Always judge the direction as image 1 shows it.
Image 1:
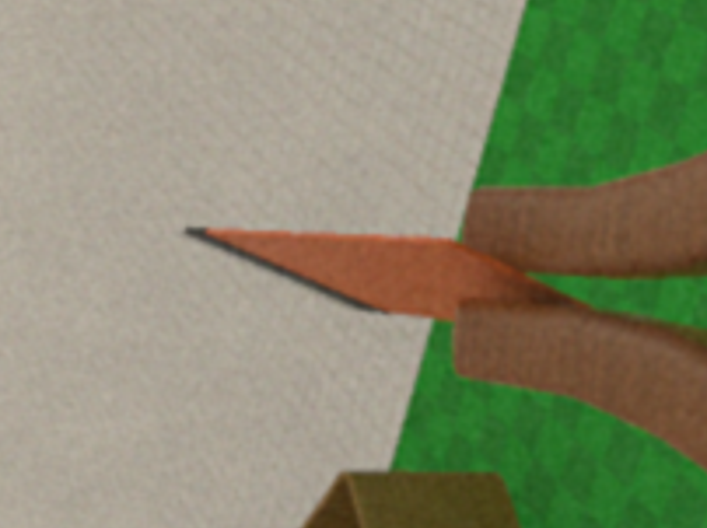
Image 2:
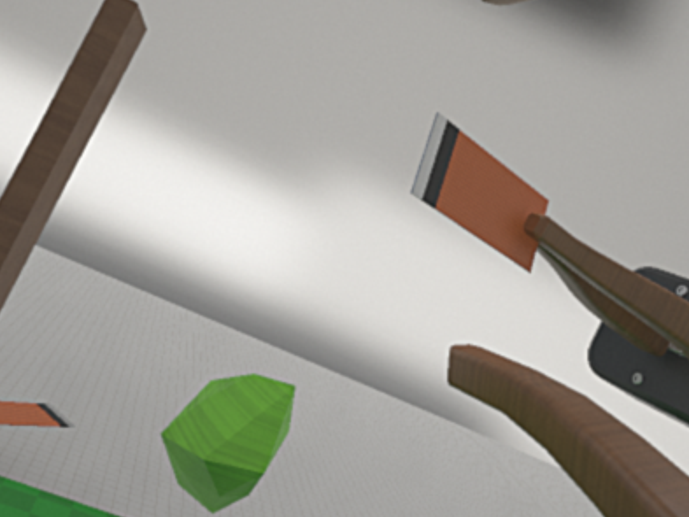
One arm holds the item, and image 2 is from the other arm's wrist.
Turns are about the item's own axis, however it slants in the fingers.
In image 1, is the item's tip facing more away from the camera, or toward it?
Away

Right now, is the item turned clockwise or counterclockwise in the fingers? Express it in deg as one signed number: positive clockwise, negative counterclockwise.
17
